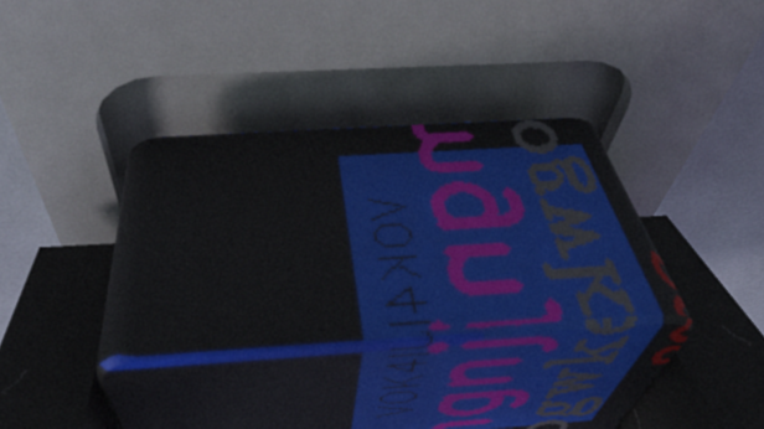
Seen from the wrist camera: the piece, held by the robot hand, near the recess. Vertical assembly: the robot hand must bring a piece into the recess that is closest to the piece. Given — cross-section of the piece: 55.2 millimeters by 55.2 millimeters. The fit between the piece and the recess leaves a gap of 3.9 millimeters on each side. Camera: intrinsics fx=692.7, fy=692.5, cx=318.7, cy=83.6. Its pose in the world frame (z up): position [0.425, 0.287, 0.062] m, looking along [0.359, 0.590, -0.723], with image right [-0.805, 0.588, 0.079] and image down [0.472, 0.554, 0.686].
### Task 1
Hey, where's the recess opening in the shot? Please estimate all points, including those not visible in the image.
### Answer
[357, 233]
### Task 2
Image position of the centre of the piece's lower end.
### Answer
[354, 257]
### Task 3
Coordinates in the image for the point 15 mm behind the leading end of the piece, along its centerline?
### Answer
[369, 360]
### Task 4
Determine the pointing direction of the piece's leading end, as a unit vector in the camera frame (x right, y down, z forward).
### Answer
[-0.09, -0.69, 0.72]
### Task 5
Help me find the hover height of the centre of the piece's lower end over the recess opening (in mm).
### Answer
2
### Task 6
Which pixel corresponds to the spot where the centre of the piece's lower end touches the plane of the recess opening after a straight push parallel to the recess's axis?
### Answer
[353, 245]
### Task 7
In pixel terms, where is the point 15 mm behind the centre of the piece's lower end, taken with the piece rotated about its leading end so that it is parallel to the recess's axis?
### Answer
[368, 360]
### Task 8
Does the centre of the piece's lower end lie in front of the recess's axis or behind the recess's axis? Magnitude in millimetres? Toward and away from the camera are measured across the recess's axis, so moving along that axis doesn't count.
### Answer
3 mm behind
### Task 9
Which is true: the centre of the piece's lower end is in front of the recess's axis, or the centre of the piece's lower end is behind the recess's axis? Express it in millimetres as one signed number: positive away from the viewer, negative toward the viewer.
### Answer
3
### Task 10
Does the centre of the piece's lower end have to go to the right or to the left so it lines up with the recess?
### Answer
right
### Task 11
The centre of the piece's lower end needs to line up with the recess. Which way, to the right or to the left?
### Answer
right
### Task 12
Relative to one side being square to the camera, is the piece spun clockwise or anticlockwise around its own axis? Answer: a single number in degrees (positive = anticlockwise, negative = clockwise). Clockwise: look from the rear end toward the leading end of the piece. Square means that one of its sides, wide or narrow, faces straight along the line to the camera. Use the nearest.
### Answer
-8
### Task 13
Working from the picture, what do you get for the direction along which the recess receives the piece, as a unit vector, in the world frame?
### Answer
[0.00, 0.00, -1.00]
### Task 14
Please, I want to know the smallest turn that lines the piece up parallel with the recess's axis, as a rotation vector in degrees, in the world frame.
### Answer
[0, 0, 0]
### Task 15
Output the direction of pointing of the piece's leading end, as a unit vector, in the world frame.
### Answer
[0.01, 0.00, -1.00]
